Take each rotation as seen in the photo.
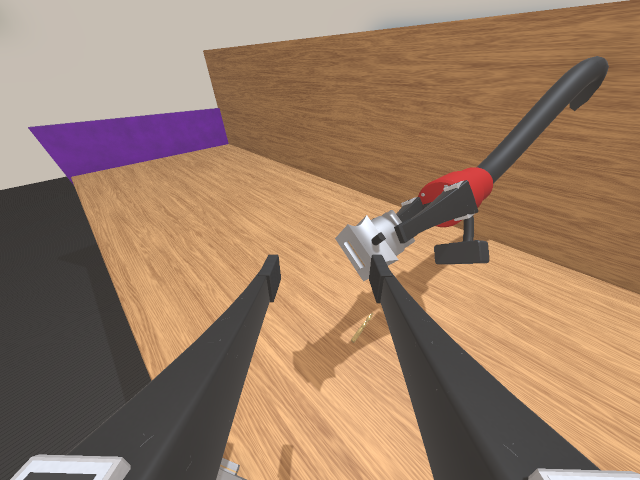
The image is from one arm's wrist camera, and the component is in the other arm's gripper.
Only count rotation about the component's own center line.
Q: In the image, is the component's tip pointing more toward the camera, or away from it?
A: Toward

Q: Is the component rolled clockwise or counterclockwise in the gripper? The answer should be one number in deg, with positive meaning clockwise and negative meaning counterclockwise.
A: -19
